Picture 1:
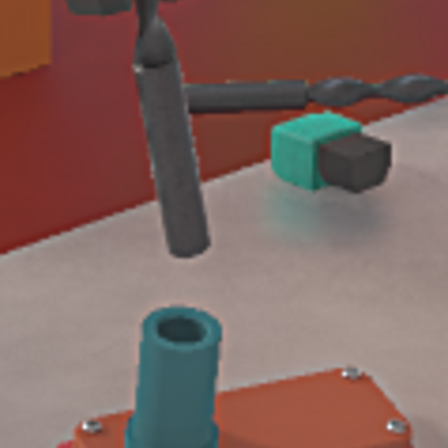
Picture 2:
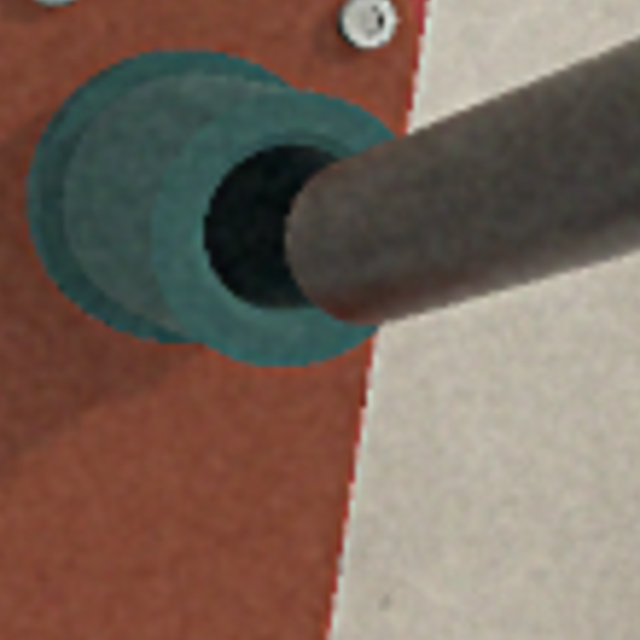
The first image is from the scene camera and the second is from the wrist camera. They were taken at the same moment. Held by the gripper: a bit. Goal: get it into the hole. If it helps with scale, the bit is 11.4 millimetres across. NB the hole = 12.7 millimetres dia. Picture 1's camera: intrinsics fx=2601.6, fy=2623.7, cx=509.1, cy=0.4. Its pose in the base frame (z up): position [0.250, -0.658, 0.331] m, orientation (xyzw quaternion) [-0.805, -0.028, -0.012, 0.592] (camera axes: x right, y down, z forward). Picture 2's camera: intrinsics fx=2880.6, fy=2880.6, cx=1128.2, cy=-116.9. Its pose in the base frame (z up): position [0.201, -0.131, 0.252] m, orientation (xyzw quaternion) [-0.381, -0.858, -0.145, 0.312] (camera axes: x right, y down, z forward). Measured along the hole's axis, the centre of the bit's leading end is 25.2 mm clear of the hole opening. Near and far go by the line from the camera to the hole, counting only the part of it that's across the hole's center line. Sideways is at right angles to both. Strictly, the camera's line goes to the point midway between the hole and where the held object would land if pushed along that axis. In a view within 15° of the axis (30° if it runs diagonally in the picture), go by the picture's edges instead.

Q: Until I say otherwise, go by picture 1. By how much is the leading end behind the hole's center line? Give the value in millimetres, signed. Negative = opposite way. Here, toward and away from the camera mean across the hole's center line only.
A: -3
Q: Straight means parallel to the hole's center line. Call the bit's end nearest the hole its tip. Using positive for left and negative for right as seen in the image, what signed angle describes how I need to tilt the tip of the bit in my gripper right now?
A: 13°
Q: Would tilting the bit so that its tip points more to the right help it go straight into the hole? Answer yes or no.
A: no
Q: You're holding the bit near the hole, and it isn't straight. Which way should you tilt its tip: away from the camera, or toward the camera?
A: toward
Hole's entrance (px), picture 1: (181, 327)
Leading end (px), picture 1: (189, 248)
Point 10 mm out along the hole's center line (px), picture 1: (185, 294)
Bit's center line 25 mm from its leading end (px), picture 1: (174, 165)
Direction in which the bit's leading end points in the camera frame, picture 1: [0.09, 0.87, 0.48]
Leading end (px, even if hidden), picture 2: (363, 242)
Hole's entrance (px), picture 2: (292, 229)
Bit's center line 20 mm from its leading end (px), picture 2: (484, 200)
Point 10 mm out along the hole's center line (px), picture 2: (330, 241)
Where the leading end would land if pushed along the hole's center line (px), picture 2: (264, 212)
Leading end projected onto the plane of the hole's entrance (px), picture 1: (181, 333)
